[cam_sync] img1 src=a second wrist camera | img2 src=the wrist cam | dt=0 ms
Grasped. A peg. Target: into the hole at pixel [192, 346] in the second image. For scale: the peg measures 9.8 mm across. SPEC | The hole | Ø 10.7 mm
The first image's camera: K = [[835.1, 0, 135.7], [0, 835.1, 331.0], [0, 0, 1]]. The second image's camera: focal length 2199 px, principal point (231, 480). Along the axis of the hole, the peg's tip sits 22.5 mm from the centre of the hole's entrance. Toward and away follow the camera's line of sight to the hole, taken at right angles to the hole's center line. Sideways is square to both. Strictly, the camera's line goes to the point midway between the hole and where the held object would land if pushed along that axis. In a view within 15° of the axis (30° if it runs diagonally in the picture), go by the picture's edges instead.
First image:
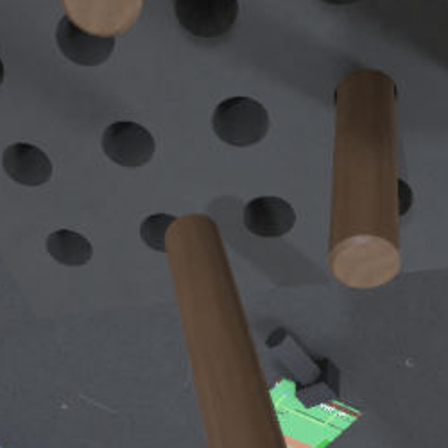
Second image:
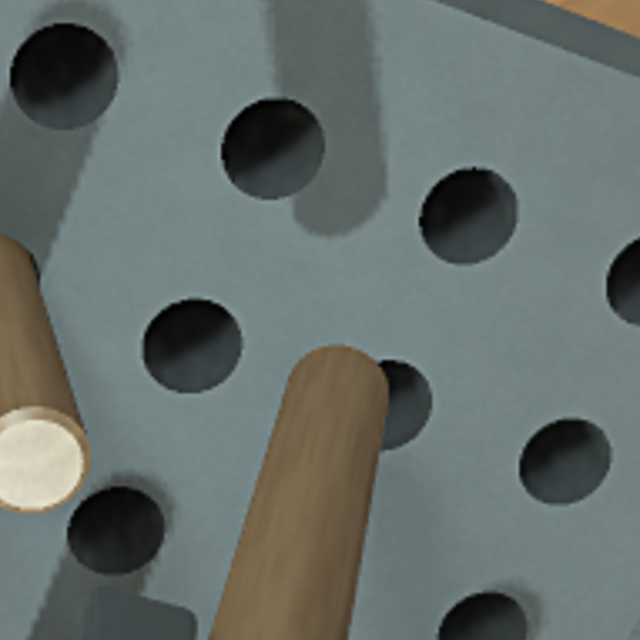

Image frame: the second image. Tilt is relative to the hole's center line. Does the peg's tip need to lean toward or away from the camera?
It needs to lean toward the camera.

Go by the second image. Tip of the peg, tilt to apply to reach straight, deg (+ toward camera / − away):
12°

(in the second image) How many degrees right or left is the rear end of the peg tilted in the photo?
14° left.

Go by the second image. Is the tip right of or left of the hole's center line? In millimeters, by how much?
right, 10.8 mm

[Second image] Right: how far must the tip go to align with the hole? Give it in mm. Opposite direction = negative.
-10.8

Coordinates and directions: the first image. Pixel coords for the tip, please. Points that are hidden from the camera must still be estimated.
(191, 235)

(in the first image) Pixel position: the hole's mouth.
(240, 122)

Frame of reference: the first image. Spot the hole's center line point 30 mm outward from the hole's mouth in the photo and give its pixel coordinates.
(220, 224)

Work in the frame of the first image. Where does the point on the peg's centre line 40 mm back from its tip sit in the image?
(231, 388)

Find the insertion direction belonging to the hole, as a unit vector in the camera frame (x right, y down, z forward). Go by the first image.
[0.19, -0.71, 0.67]

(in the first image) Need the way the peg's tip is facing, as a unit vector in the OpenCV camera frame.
[-0.09, -0.62, 0.78]

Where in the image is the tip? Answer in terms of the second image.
(338, 391)

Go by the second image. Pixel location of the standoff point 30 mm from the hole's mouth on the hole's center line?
(247, 464)

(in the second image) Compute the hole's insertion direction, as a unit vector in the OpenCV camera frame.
[-0.18, -0.42, 0.89]

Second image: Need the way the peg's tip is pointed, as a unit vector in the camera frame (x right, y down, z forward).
[0.12, -0.36, 0.93]

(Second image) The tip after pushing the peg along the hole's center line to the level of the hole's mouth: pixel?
(289, 309)

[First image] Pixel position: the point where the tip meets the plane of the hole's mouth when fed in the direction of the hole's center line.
(208, 161)
